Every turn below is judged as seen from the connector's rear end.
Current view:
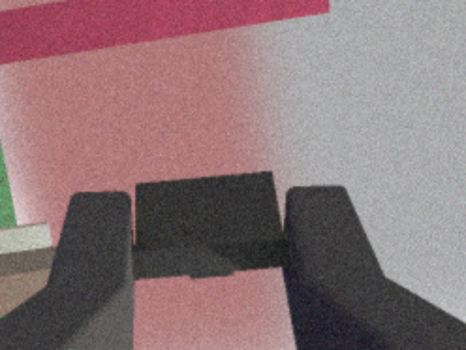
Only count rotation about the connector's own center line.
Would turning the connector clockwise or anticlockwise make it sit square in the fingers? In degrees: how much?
clockwise, 4°

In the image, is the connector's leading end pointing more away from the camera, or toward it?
away
